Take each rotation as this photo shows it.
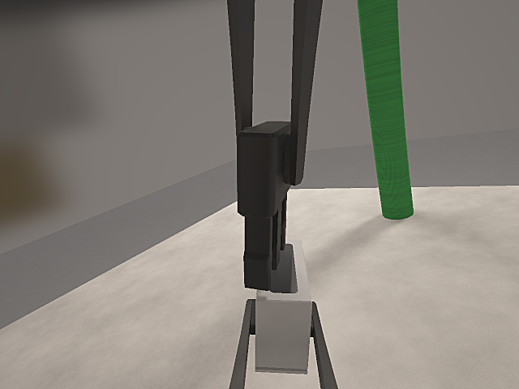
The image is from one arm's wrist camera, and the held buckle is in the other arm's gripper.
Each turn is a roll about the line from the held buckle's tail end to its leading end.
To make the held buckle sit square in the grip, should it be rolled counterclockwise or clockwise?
clockwise
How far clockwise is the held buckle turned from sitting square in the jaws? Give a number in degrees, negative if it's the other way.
-24
